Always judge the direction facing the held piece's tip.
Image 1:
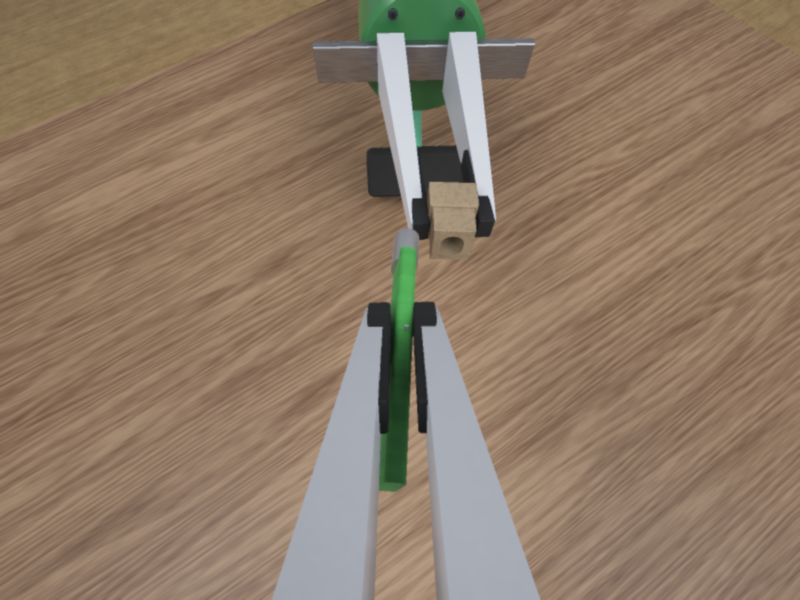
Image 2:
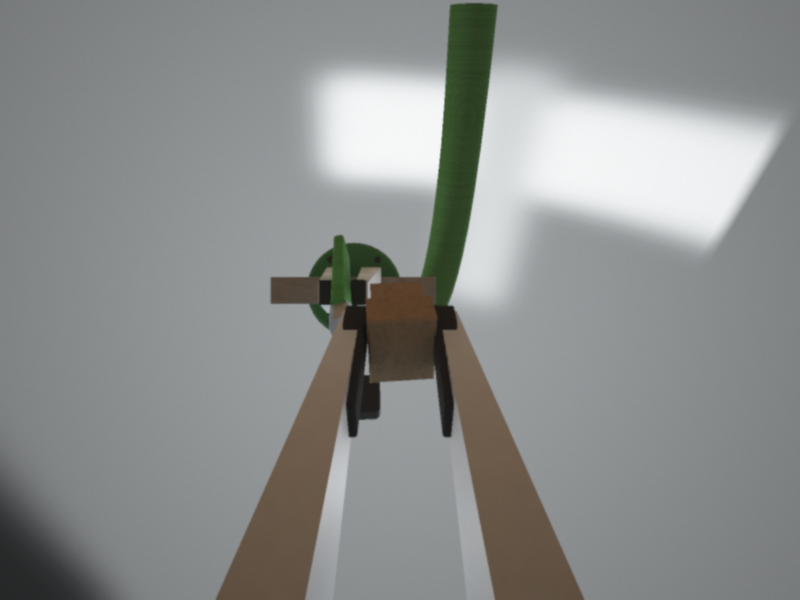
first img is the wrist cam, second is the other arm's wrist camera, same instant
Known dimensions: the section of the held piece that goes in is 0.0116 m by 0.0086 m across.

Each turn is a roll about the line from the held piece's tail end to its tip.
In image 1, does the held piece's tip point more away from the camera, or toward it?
Away
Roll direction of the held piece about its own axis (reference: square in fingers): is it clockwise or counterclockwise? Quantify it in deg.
Counterclockwise, 12°
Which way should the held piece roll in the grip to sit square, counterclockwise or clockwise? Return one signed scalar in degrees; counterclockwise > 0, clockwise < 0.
-12
